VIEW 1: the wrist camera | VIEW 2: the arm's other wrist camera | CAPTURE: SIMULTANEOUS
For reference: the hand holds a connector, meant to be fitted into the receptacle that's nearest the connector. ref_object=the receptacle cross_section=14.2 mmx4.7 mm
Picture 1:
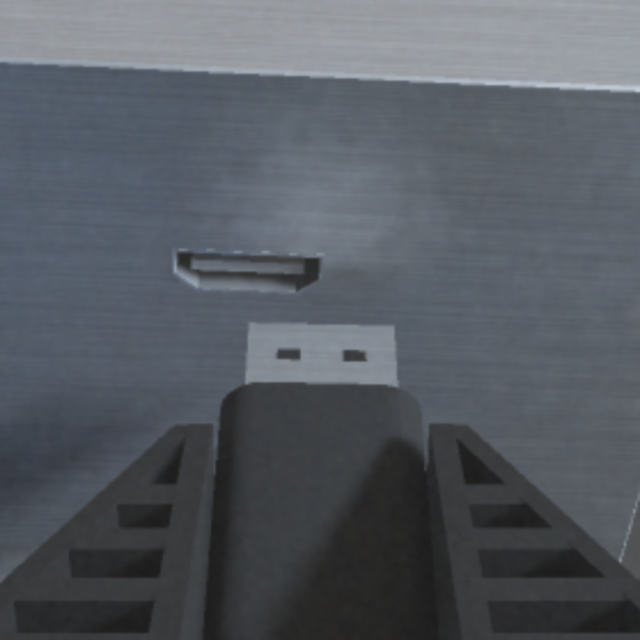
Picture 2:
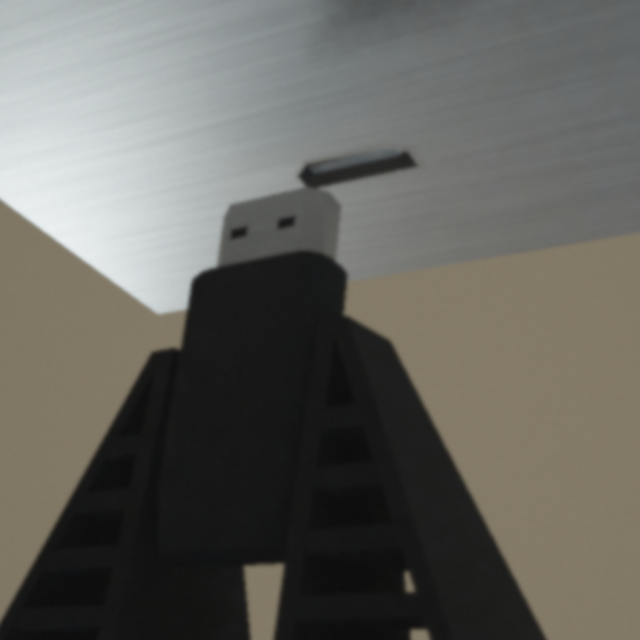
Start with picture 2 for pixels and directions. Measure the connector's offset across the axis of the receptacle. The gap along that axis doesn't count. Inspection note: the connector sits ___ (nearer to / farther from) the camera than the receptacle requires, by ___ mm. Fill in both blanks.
Farther from, 1.2 mm
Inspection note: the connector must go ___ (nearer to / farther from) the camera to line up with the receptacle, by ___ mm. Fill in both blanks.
Nearer to, 1.2 mm
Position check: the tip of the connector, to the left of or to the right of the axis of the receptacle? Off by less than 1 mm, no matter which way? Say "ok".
Left
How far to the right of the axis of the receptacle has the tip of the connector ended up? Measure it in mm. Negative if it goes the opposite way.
-8.0
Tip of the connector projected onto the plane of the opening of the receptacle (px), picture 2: (282, 163)
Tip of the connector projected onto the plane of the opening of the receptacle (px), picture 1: (320, 299)
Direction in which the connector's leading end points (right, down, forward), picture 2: [0.07, -0.93, 0.36]
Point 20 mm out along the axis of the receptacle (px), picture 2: (338, 324)
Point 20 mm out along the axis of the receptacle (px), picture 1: (237, 429)
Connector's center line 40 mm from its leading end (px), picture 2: (233, 551)
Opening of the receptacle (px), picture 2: (353, 166)
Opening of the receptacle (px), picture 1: (247, 272)
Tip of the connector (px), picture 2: (277, 205)
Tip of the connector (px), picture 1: (320, 339)
